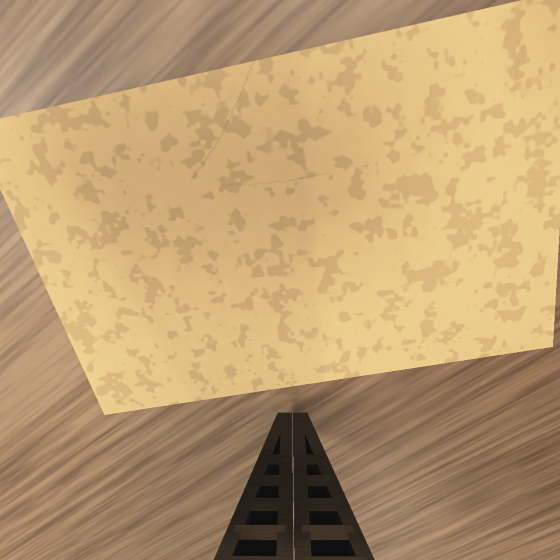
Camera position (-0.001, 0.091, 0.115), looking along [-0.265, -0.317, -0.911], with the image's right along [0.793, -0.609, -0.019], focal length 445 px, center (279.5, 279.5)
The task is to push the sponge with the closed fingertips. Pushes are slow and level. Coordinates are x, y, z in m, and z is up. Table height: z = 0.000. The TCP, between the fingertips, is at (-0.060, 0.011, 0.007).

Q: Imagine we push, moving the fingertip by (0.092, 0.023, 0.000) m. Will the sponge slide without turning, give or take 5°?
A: No.

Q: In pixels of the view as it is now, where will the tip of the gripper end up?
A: (540, 189)
